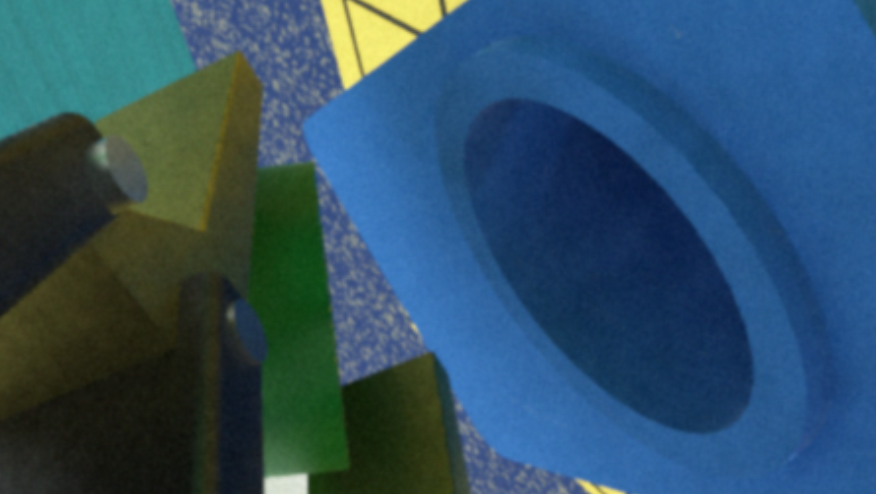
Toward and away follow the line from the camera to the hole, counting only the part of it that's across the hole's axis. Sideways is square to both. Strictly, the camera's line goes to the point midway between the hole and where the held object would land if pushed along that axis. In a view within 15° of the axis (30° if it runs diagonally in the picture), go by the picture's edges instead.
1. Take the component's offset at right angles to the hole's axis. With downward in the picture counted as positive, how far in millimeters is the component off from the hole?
-12.3 mm

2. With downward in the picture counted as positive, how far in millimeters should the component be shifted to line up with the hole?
+12.3 mm

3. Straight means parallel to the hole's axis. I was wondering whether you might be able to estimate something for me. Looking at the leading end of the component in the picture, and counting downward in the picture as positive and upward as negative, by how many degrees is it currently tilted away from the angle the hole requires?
+27°

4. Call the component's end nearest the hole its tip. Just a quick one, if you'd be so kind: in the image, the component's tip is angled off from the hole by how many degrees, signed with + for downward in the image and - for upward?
+27°

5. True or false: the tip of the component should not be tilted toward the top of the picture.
False

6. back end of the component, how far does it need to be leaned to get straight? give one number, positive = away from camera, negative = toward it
-13°

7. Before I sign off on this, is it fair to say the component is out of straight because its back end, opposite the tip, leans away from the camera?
Yes

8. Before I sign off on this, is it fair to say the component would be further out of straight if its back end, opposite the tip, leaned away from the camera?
Yes

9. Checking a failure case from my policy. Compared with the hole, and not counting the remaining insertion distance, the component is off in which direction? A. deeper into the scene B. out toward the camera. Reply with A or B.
A

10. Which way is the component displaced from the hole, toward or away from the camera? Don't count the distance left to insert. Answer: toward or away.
away

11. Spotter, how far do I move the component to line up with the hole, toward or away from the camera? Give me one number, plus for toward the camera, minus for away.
+17.3 mm
